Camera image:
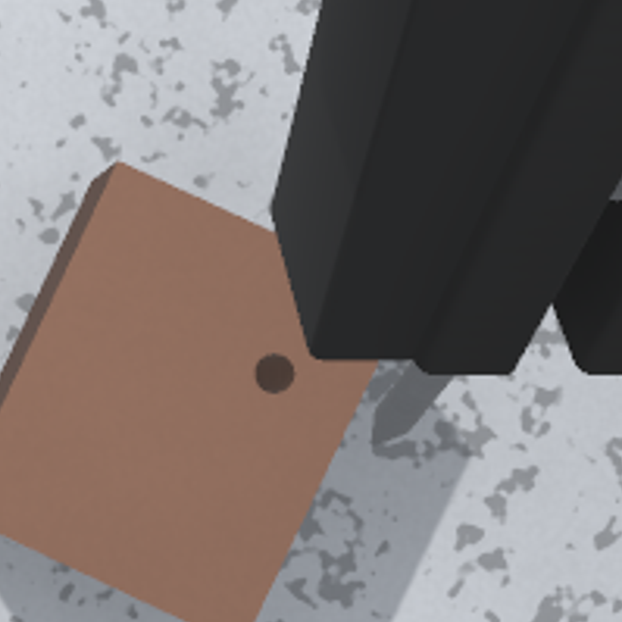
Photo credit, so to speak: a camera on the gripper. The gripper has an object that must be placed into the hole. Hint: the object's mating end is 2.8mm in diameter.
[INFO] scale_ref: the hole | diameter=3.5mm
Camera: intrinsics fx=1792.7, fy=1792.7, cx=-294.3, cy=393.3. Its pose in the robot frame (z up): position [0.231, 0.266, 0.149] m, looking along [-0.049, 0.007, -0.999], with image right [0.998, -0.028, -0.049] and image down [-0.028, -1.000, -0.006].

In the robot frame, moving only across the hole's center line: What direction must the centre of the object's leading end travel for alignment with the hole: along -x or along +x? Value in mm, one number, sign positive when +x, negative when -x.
0.3
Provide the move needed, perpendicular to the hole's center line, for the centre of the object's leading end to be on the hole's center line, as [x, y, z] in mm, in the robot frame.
[0.3, 5.6, 0.0]
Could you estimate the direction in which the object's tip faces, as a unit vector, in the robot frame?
[-0.06, -0.44, -0.90]
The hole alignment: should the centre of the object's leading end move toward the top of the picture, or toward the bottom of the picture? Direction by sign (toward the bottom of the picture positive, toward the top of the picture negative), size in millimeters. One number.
-5.6
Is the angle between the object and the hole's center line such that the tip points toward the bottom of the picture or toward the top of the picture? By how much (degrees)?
down, 26°
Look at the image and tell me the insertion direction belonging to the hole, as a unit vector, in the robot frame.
[0.00, 0.00, -1.00]
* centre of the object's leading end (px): (374, 443)
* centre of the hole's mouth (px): (274, 373)
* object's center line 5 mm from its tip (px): (397, 413)
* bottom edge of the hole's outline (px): (274, 393)
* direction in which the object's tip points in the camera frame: [0.00, 0.45, 0.89]
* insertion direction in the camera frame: [0.05, 0.01, 1.00]
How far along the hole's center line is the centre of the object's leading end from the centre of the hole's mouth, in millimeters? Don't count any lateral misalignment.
Can't tell exactly when looking along the axis: about 19 to 37 mm. A look from the side would settle it.
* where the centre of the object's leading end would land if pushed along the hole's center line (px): (273, 436)
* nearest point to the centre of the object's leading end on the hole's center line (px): (375, 367)
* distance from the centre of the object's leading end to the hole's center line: 5.6 mm
